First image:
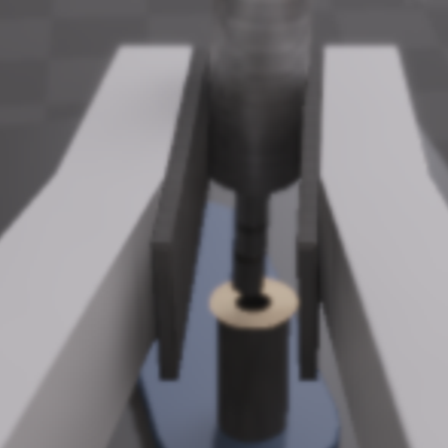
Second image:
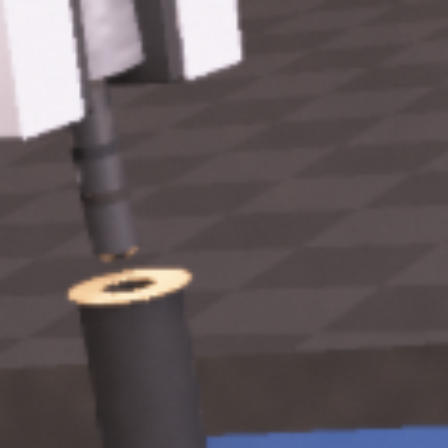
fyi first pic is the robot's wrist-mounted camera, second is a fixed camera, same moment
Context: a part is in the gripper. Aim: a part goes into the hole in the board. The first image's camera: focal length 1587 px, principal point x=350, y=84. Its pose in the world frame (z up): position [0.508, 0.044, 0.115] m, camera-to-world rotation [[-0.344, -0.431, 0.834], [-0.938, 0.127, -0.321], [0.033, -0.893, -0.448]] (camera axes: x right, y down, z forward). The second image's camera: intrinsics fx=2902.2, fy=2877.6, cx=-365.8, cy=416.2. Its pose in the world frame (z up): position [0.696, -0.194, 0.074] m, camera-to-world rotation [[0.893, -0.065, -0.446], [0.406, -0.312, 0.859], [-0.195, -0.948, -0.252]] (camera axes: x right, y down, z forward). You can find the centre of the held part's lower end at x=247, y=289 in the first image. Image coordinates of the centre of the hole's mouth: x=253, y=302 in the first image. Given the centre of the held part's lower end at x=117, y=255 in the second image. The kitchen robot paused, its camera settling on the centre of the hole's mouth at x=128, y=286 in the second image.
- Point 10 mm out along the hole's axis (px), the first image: x=254, y=218
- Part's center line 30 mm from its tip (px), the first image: x=261, y=20
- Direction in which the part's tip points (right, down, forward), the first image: [-0.07, 0.88, 0.46]
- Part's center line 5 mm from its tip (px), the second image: x=104, y=189
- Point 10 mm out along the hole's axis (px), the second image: x=107, y=153
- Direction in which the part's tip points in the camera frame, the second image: [0.23, 0.94, 0.27]
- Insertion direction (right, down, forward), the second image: [0.19, 0.95, 0.25]
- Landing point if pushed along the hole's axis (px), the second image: x=121, y=283
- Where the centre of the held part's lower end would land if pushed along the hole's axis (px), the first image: x=247, y=307
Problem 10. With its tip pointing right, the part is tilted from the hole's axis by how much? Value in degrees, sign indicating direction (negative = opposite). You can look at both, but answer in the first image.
-2
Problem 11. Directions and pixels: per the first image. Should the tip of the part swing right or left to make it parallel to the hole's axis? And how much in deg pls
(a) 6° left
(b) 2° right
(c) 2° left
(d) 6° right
b
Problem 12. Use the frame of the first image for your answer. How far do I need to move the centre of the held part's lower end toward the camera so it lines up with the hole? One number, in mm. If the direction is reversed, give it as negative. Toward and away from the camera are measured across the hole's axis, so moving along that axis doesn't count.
-1.0
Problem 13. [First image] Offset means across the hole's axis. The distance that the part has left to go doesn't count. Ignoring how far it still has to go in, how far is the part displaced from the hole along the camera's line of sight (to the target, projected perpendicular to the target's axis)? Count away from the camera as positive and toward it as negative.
-1.0 mm
